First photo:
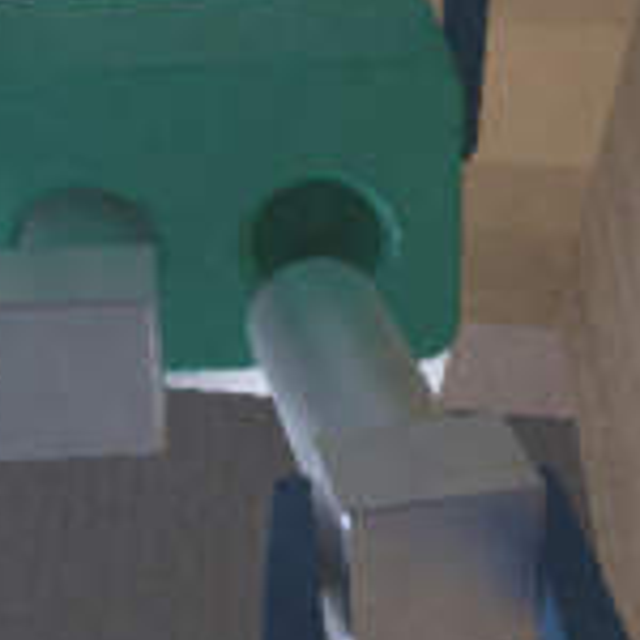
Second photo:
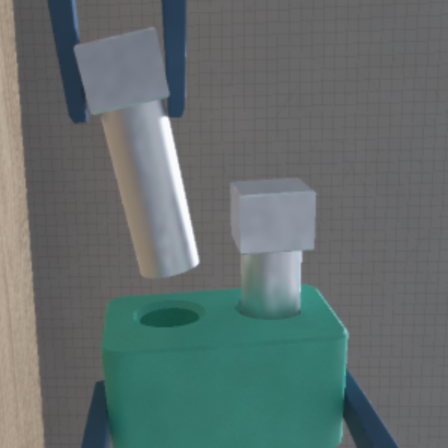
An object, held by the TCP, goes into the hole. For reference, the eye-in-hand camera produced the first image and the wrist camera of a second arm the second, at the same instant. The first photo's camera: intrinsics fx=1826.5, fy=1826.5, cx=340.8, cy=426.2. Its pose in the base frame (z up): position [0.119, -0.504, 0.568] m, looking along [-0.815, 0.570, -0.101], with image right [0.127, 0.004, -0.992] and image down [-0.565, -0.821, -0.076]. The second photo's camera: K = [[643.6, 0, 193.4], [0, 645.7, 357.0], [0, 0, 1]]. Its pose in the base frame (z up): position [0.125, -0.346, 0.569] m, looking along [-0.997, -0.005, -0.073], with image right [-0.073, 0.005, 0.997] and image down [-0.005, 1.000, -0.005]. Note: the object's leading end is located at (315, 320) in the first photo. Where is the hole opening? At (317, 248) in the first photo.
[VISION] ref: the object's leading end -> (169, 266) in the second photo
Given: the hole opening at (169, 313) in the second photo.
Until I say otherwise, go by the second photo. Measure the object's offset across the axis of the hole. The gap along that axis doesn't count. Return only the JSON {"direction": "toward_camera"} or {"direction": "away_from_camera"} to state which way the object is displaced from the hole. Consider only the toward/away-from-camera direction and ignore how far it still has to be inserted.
{"direction": "away_from_camera"}
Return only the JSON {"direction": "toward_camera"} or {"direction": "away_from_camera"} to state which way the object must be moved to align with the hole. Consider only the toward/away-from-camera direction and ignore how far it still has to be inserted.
{"direction": "toward_camera"}
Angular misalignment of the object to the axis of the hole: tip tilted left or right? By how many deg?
Right, 9°
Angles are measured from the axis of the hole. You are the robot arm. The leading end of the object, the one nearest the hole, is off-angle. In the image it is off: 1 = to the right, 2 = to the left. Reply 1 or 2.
1
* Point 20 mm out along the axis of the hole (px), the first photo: (326, 319)
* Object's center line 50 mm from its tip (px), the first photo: (425, 546)
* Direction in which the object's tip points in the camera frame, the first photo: [-0.22, -0.47, 0.85]
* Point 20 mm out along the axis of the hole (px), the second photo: (164, 241)
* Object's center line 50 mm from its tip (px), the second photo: (123, 69)
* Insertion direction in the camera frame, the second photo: [0.05, 0.90, 0.43]
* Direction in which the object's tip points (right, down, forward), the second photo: [0.20, 0.88, 0.44]
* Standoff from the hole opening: 12 mm
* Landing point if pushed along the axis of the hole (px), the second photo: (172, 307)
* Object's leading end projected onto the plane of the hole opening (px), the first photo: (310, 278)
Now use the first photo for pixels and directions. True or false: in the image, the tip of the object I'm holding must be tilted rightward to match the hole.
True
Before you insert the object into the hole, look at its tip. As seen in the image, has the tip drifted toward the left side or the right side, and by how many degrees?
The left side, 9 degrees
